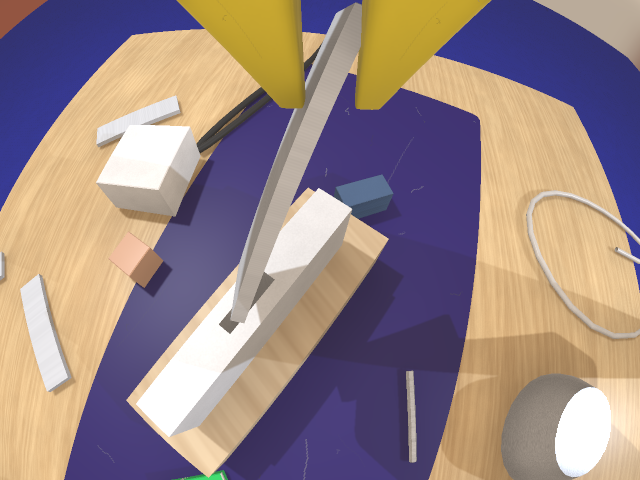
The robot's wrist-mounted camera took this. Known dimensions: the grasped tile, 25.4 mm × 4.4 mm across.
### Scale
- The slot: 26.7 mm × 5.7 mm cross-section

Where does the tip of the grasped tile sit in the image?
[240, 292]
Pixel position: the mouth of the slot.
[246, 302]
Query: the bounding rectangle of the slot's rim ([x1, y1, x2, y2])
[218, 271, 274, 334]
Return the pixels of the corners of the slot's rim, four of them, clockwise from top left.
[263, 271], [274, 279], [230, 334], [218, 324]
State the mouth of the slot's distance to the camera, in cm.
11.8 cm
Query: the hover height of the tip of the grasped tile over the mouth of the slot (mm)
12.5 mm
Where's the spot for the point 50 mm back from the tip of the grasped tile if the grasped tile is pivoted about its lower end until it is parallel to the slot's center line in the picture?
[196, 217]
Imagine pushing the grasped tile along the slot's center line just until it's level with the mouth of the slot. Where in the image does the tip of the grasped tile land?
[246, 301]
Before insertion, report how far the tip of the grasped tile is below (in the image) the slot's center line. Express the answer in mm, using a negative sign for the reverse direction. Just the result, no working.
0.0
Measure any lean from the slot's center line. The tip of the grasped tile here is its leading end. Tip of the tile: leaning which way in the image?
Left
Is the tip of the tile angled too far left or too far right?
Too far left
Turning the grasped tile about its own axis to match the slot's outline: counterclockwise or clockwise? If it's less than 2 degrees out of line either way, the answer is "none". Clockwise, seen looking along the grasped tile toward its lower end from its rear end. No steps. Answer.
clockwise
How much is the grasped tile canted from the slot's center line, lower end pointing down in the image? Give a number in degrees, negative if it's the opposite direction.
+27
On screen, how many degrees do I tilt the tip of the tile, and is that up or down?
27°, up
